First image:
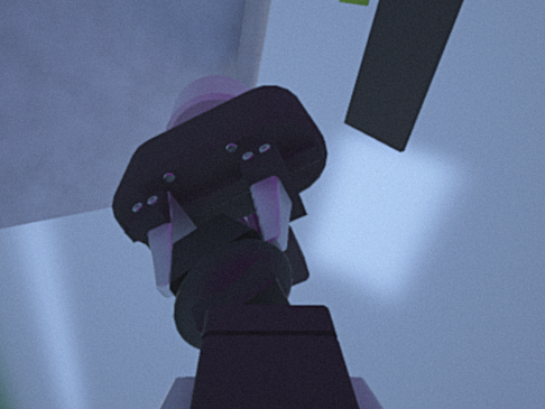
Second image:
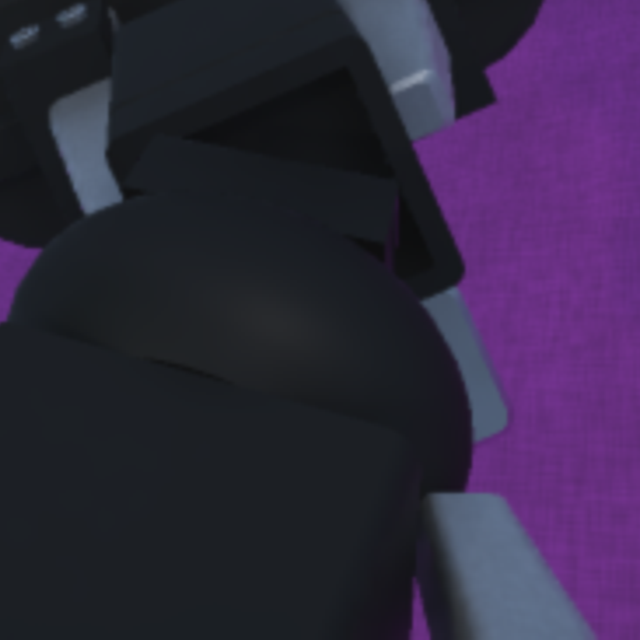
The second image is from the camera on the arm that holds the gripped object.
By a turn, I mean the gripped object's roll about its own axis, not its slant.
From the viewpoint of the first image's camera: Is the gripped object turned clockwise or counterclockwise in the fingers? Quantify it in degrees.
clockwise, 3°
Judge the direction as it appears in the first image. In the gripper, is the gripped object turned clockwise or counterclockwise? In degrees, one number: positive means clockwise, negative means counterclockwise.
3
